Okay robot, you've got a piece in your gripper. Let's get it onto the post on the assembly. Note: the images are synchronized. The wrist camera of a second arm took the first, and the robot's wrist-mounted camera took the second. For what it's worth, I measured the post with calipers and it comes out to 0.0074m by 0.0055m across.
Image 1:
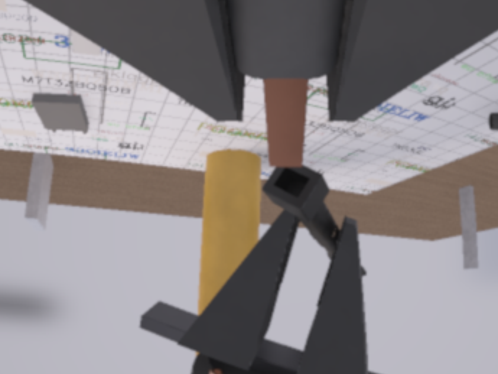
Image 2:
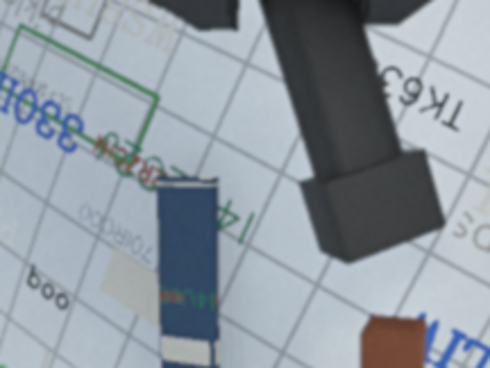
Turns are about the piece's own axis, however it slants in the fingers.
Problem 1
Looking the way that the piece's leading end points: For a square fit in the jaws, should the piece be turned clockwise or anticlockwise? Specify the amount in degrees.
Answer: Clockwise, 15°

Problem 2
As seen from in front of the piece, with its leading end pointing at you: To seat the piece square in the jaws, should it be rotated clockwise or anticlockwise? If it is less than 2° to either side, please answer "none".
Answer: Anticlockwise

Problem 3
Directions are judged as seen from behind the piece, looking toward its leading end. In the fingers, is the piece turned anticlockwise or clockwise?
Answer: Anticlockwise
